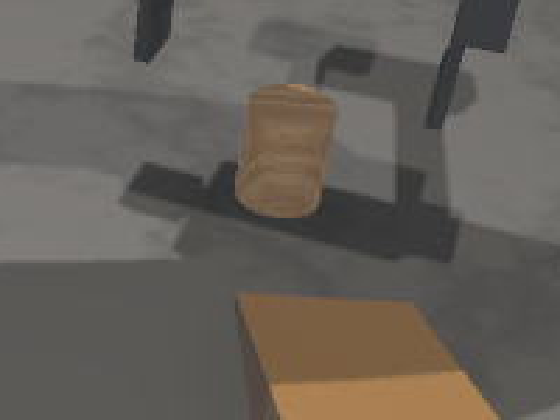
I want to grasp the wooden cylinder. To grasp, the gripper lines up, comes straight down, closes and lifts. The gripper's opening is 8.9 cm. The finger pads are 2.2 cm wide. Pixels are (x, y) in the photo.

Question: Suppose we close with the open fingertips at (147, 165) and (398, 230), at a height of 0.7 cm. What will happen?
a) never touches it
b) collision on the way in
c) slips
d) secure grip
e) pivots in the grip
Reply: d
